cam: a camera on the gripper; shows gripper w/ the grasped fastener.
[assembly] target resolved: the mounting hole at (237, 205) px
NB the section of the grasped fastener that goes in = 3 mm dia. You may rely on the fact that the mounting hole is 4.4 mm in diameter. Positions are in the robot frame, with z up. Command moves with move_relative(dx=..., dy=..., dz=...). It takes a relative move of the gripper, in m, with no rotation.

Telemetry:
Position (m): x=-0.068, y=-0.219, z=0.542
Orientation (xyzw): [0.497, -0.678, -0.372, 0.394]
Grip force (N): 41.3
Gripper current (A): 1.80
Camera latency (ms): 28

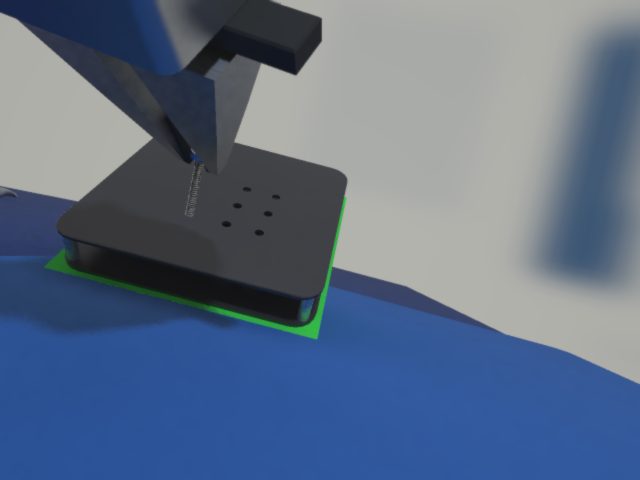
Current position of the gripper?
x=-0.068, y=-0.219, z=0.542
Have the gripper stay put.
move_relative(dx=0.000, dy=0.000, dz=0.000)
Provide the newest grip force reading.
41.3 N
